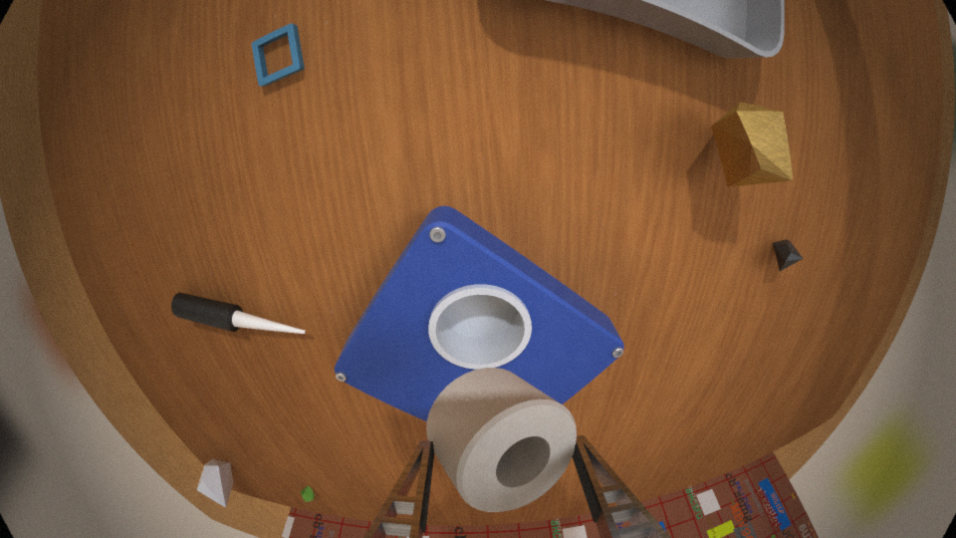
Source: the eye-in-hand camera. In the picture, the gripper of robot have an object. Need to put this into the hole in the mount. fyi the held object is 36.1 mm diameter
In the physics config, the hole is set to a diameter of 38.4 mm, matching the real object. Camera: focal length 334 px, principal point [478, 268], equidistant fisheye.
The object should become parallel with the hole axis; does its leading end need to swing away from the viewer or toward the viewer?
Toward
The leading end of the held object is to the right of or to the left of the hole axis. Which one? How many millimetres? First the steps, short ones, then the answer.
Leading end at [481, 420], hole at [480, 332]
Gap along the axis ≈ 48.5 mm
Pushed straight in, it lands at [479, 327]
Its miss has a component of 0.9 px to the left
Scale that way ≈ 2.34 px/mm
Offset = 0.9 / 2.34 = 0.4 mm
Answer: 0.4 mm left
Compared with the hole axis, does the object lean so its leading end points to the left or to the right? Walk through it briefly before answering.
Leading end at [481, 420]
20 mm back along its center line: [514, 452]
If it were straight, that would be at [483, 475]
The difference has a component of 30.8 px to the right
At about 3.71 px/mm, that's 30.8 / 3.71 = 8.3 mm
Its back end leans asin(8.3 / 20) = 25° that way, so its leading end points to the left
Answer: Left
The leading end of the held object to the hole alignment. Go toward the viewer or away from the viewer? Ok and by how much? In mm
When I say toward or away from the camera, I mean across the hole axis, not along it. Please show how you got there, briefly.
Leading end at [481, 420], hole at [480, 332]
Gap along the axis ≈ 48.5 mm
Pushed straight in, it lands at [479, 327]
Its miss has a component of 4.5 px toward the viewer
Scale that way ≈ 1.84 px/mm
Offset = 4.5 / 1.84 = 2.4 mm
Answer: 2.4 mm away
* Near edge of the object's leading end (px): [471, 371]
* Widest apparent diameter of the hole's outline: 89 px
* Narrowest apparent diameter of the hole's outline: 70 px
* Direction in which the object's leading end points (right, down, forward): [-0.42, -0.08, 0.91]
